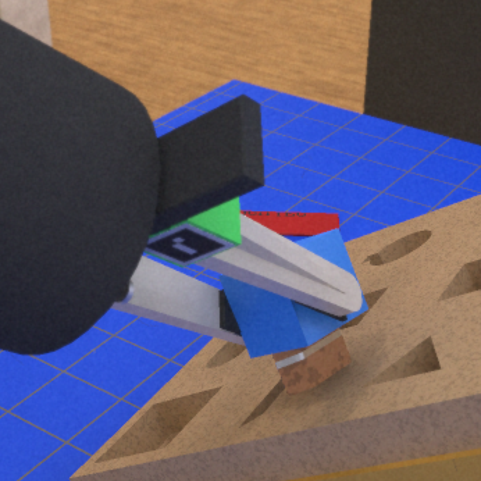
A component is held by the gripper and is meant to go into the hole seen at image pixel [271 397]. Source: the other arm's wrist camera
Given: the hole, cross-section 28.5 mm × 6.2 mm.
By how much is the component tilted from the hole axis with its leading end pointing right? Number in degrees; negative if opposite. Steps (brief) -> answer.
Leading end at (326, 375)
10 mm back along its center line: (313, 341)
If it were straight, that would be at (308, 344)
The difference has a component of 5.6 px right
At about 3.69 px/mm, that's 5.6 / 3.69 = 1.5 mm
Its tail end leans asin(1.5 / 10) = 9° that way, so its leading end points left
Final answer: -9

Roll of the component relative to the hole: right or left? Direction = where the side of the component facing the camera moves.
Left

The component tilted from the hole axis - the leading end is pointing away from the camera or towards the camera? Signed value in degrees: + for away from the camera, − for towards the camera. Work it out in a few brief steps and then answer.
If it were straight, the component would be seen about 71° from end-on
It's seen about 78° from end-on
Its tail end leans 78 - 71 = 7° away from the camera, so its leading end points towards the camera
Final answer: -7

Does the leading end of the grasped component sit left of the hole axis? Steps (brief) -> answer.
Leading end at (326, 375), hole at (271, 397)
Gap along the axis ≈ 2.6 mm
Pushed straight in, it lands at (330, 383)
Its miss has a component of 58.8 px right
Scale that way ≈ 3.57 px/mm
Offset = 58.8 / 3.57 = 16.5 mm
Final answer: No

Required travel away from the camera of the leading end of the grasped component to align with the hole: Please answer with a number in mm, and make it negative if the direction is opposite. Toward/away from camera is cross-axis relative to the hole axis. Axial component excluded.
15.1

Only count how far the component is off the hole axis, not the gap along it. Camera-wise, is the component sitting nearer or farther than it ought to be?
nearer

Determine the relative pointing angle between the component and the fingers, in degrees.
57

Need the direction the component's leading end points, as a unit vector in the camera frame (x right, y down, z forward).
[0.36, 0.93, 0.10]
